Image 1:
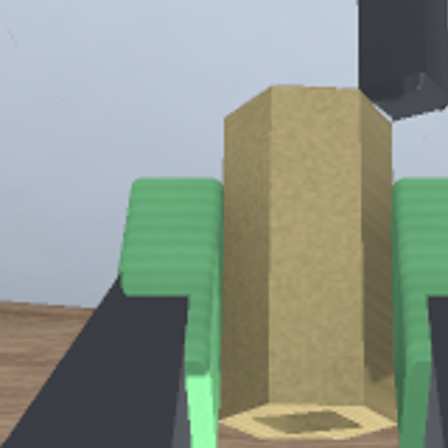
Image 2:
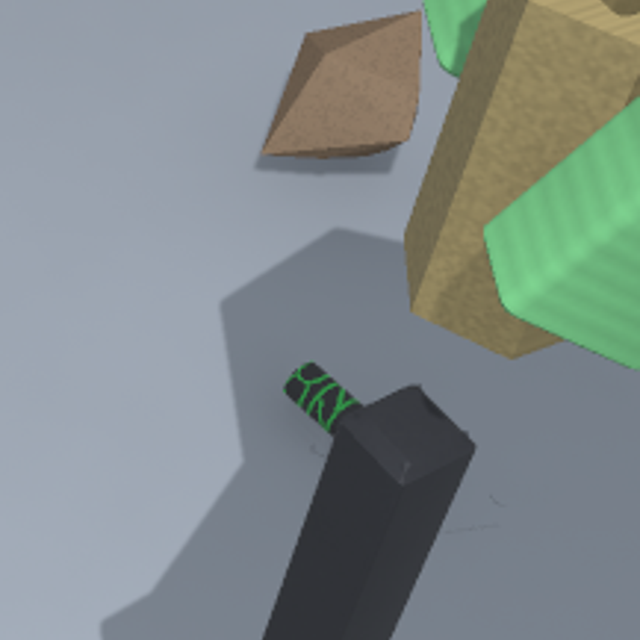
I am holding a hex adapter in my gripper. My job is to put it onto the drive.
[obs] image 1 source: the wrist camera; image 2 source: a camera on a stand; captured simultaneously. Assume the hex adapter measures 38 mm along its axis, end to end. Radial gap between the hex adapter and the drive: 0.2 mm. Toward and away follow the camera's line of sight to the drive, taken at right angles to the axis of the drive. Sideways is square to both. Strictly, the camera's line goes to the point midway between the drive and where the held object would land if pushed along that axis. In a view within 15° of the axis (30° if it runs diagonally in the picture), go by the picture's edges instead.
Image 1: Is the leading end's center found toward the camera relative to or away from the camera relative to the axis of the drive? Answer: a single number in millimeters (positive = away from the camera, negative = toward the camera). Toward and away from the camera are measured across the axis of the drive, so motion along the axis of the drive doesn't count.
-9.5
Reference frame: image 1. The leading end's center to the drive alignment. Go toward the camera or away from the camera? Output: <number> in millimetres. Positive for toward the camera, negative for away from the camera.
-9.5
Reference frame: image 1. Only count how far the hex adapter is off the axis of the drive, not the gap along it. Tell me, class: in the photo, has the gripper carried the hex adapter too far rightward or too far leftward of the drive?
It has carried it too far leftward.
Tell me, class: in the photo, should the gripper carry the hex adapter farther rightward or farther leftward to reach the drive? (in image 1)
It should carry it farther rightward.
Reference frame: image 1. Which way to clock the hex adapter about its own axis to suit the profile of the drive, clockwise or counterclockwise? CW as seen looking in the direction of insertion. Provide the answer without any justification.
counterclockwise
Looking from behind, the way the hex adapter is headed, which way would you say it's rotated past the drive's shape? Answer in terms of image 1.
Clockwise.
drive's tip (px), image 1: [406, 106]
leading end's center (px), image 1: [308, 118]
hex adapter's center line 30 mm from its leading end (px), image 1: [308, 356]
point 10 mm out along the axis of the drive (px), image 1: [408, 177]
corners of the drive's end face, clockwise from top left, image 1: [365, 101], [420, 87], [446, 111], [393, 123]
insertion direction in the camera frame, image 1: [0.00, -0.95, 0.32]
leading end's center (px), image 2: [499, 282]
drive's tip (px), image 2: [412, 423]
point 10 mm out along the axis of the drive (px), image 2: [440, 354]
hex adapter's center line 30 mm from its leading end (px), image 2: [602, 39]
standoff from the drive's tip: 6.0 mm
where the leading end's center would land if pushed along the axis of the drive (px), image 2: [482, 324]
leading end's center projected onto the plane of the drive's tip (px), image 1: [308, 74]
